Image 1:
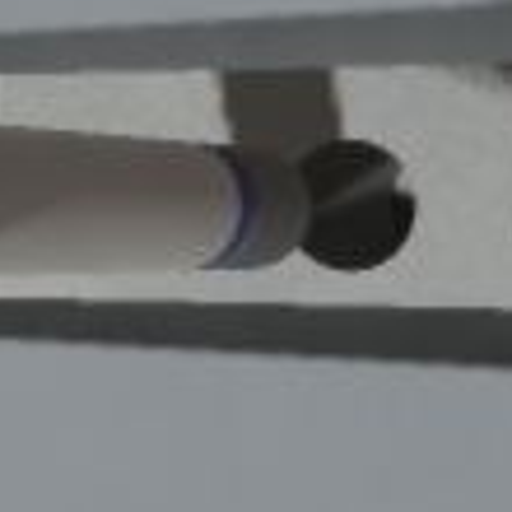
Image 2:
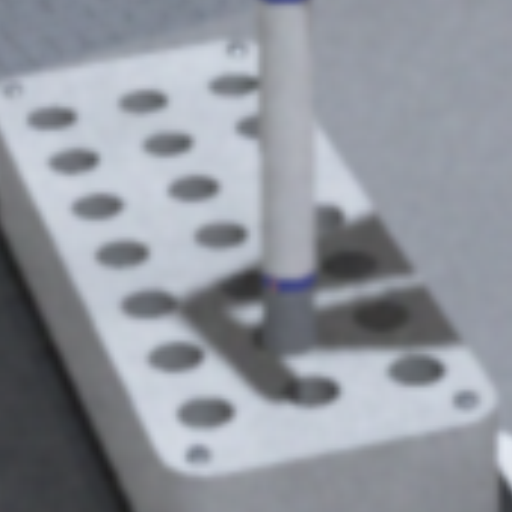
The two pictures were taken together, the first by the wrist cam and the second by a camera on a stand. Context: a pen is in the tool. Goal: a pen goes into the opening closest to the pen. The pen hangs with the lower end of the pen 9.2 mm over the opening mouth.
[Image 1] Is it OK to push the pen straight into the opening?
No. Swing the pen's back end 2° further from the camera, pivoting on its leading end. Shift the pen 3 mm nearer to the camera. Then guide it straight in.
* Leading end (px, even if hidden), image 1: [255, 208]
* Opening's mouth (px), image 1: [348, 205]
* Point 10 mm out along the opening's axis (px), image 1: [297, 206]
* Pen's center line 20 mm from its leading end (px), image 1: [145, 205]
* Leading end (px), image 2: [289, 347]
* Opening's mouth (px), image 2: [311, 391]
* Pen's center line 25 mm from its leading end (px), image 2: [287, 207]
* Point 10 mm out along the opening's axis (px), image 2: [308, 338]
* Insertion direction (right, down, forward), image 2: [0.07, 0.87, 0.49]
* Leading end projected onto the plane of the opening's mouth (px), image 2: [292, 396]
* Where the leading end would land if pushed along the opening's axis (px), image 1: [304, 207]
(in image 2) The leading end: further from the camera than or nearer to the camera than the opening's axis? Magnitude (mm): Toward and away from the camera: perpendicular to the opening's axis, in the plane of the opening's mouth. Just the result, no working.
1 mm nearer
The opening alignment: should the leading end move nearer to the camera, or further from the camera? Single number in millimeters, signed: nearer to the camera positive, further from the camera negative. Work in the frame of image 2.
-1
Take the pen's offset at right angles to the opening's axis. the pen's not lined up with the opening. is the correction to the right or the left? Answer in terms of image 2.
to the right
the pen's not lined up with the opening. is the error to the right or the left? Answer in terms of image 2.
to the left
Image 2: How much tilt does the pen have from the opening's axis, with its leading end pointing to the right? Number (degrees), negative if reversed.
-2
